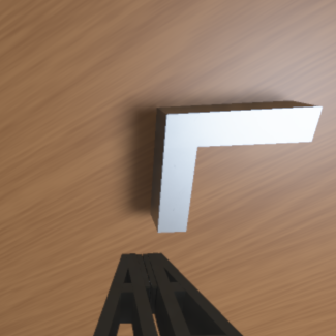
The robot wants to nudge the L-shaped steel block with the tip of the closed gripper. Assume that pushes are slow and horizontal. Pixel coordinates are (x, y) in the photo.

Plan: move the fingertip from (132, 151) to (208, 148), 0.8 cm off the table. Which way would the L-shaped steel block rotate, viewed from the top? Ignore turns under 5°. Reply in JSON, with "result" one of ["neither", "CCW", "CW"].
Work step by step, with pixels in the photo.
In the photo, it goes mostly right.
The center of mass is at (204, 150). Projected to the push's height, it's at (200, 146).
The push's line passes through the center of mass.
Pushing right, through the center of mass, slides it with almost no turn.
Answer: {"result": "neither"}
